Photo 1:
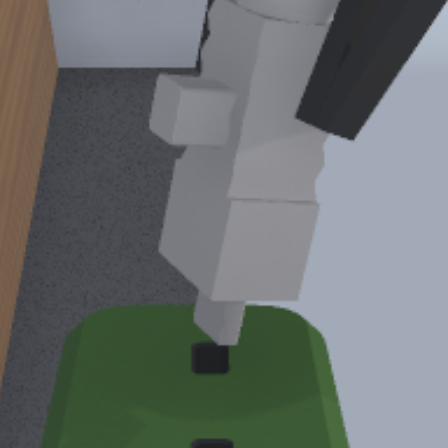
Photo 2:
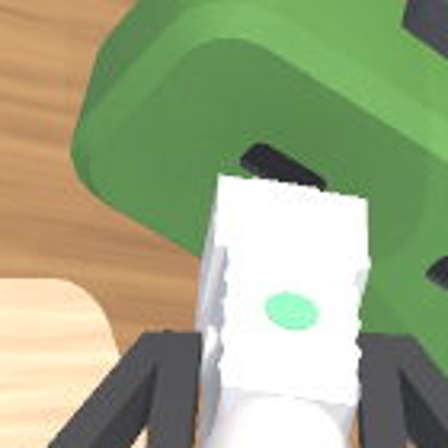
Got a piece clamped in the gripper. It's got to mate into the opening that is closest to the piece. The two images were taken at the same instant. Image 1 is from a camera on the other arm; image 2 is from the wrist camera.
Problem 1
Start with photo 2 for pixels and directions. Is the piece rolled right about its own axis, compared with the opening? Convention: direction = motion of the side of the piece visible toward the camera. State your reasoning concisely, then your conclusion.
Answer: Across its leading end, its midline runs from (247, 186) to (318, 198)
Matched to the opening, that would run from (253, 174) to (311, 210)
So it's rolled about 25° left
So: No

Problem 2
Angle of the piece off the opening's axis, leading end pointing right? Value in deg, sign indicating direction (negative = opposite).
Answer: -4

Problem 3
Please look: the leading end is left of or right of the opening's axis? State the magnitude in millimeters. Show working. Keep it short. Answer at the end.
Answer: Leading end at (282, 192), opening at (282, 173)
Gap along the axis ≈ 3.2 mm
Pushed straight in, it lands at (286, 170)
Its miss has a component of 2.7 px right
Scale that way ≈ 10.27 px/mm
Offset = 2.7 / 10.27 = 0.3 mm
So: Right, 0.3 mm

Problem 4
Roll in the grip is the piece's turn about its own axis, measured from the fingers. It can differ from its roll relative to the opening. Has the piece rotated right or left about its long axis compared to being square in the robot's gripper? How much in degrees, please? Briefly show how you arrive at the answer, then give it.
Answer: Across its leading end, its midline runs from (247, 186) to (318, 198)
Square in the fingers, that would run from (246, 192) to (319, 193)
So it's rolled about 10° right
So: Right, 10°

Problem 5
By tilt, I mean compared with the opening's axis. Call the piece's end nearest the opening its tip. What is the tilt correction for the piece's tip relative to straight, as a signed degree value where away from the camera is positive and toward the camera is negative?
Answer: -10°

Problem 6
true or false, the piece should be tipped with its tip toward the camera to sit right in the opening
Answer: true
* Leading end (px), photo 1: (214, 332)
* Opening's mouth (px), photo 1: (210, 358)
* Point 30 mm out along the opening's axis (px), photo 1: (211, 93)
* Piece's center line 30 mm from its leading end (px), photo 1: (270, 67)
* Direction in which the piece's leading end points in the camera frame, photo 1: [-0.19, 0.91, 0.36]
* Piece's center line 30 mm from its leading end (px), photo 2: (279, 395)
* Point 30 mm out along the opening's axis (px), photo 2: (246, 410)
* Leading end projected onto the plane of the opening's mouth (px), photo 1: (214, 358)

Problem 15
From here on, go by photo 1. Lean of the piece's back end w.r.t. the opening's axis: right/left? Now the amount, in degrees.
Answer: Right, 11°

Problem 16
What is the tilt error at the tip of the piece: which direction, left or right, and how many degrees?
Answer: Left, 11°
